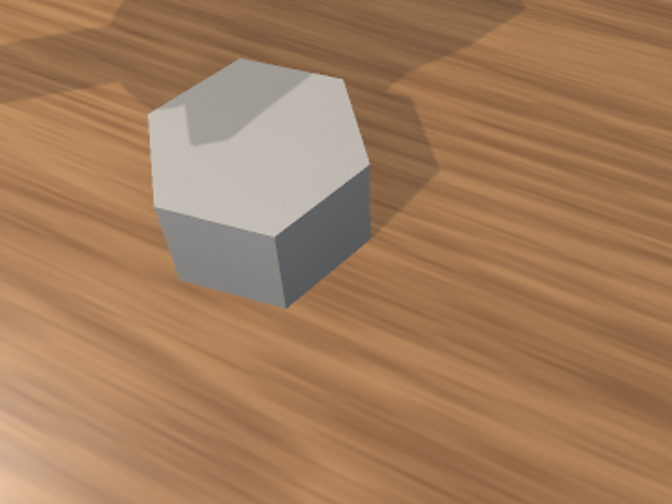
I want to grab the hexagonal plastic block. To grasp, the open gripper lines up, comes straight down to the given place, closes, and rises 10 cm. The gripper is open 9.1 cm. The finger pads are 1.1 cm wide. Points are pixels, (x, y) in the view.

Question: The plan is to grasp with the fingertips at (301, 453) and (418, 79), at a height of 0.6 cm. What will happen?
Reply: It slips out as the fingers close.
